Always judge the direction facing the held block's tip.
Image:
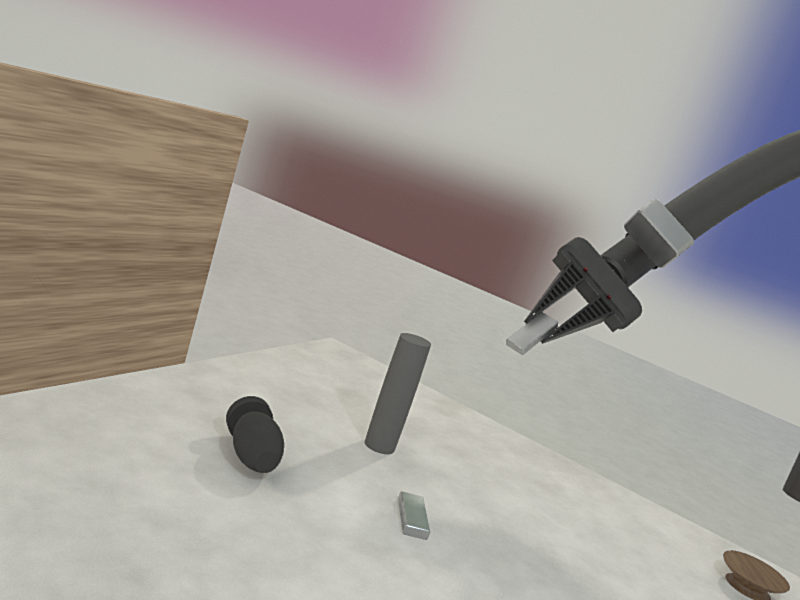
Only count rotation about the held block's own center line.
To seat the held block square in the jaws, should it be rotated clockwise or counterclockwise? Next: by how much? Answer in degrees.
28.3° clockwise
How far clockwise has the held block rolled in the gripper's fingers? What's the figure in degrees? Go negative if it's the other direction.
-28.3
